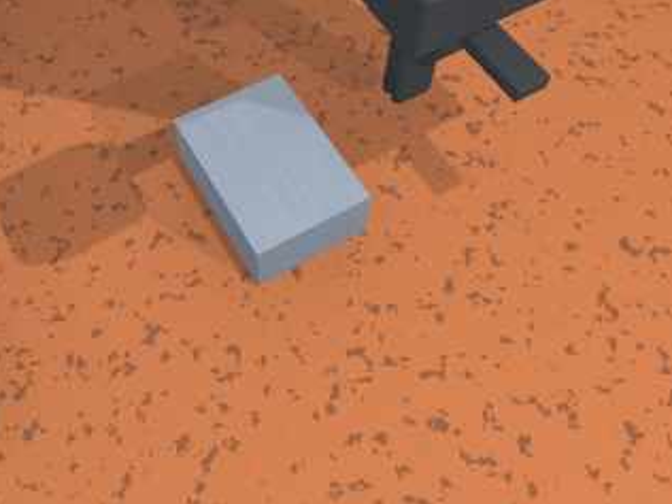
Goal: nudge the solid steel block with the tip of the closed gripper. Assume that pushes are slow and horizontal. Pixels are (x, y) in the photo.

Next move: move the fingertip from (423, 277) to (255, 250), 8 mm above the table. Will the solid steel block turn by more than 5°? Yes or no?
Yes
